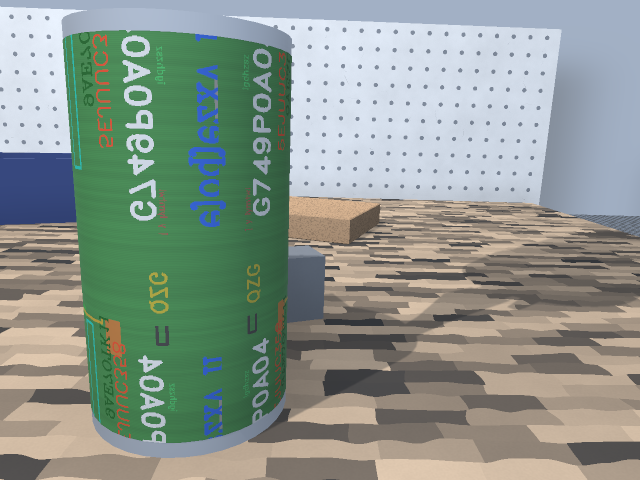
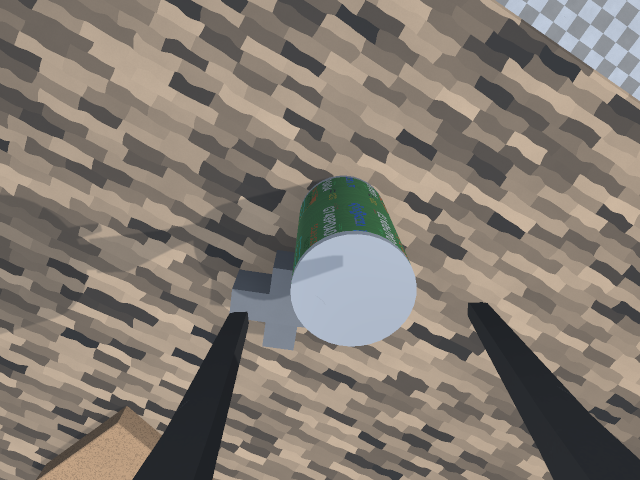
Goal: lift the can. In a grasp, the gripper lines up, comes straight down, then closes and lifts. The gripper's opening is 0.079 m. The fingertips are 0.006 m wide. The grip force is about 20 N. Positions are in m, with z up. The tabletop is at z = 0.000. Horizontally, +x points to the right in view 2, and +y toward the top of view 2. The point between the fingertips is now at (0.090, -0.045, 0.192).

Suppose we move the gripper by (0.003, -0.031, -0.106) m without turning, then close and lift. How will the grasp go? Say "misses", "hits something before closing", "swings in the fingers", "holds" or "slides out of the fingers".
holds

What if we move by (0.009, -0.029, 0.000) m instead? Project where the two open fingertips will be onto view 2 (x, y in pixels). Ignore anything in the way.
(276, 382) and (483, 374)

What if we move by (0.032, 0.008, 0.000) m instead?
(336, 296) and (560, 287)

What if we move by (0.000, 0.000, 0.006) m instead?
(245, 325) and (472, 316)

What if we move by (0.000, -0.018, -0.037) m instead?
(262, 309) and (438, 302)
